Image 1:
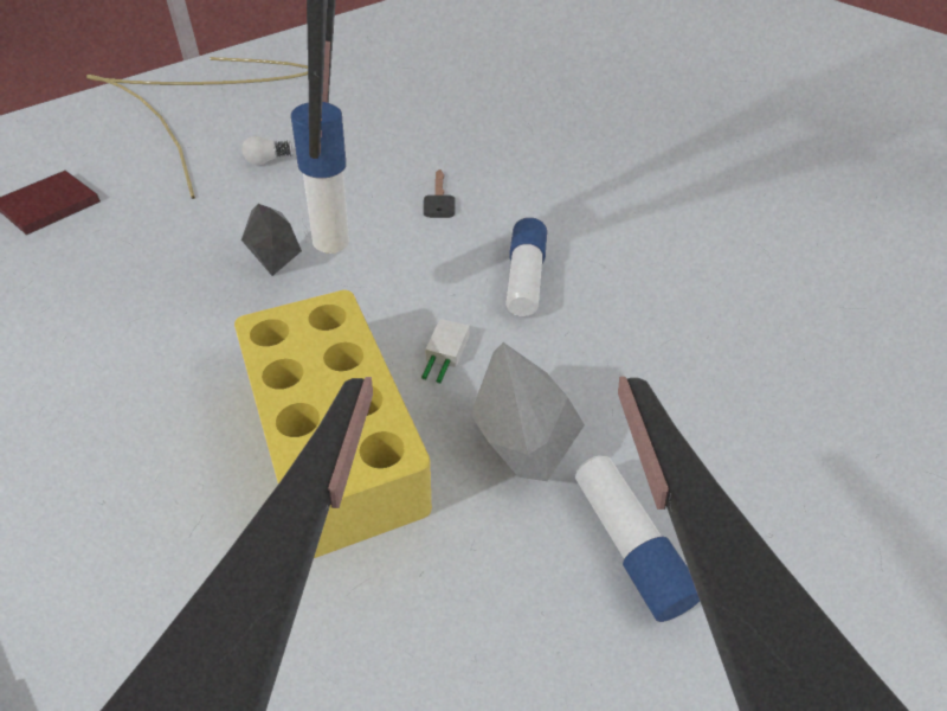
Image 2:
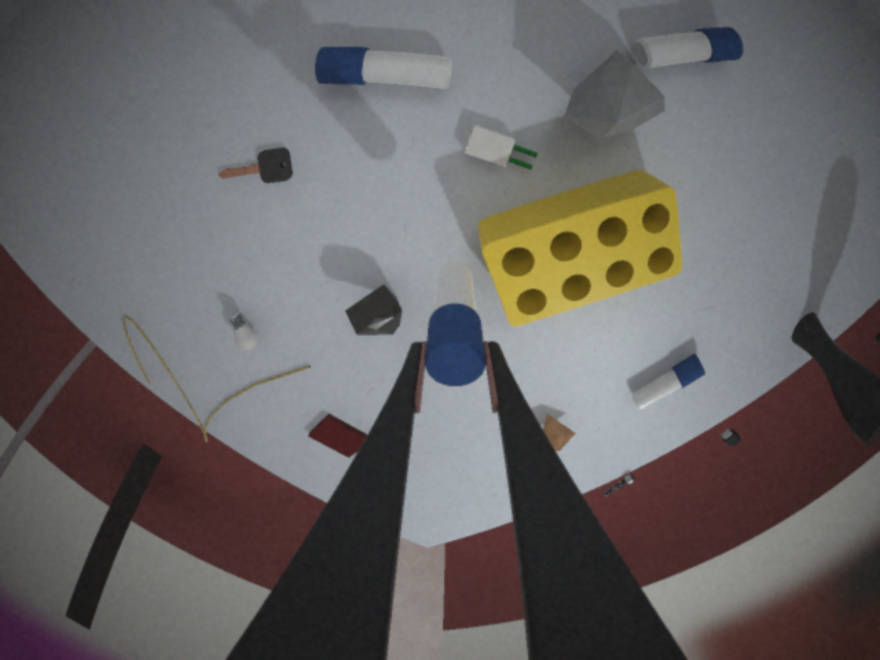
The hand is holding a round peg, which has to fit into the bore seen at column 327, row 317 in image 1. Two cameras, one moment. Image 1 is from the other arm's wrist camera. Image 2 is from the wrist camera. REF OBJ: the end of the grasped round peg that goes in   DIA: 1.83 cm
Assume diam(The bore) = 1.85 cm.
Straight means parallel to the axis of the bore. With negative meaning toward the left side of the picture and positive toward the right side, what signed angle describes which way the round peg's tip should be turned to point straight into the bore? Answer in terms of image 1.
+1.9°

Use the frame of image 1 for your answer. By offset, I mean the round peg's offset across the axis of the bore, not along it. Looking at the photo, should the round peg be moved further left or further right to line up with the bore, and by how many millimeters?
Further left, 7.9 mm

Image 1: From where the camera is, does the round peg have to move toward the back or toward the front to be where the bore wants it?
front

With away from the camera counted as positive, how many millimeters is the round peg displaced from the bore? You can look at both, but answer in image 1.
34.9 mm
